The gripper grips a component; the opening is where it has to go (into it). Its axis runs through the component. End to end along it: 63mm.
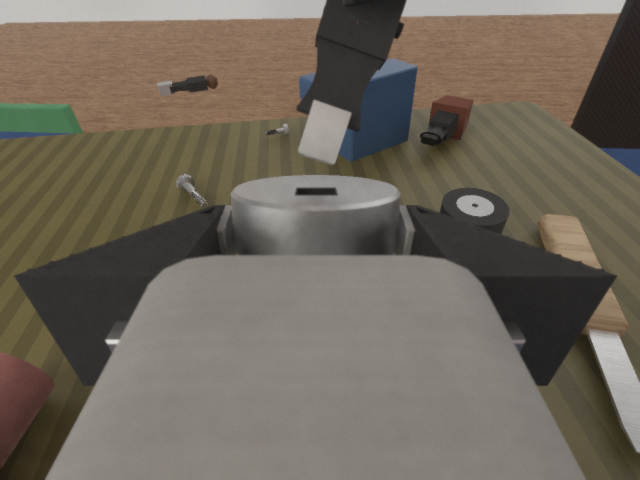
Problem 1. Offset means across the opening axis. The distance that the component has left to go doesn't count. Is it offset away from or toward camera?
Away
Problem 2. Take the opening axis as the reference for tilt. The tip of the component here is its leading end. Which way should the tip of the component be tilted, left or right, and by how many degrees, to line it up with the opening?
Right, 18 degrees
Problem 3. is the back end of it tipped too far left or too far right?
right
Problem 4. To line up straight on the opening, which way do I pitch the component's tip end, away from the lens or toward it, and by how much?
Away from the lens, 9°
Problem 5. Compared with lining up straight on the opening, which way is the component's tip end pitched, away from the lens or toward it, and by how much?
Toward the lens, 9°
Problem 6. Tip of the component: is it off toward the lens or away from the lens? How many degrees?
Toward the lens, 9°
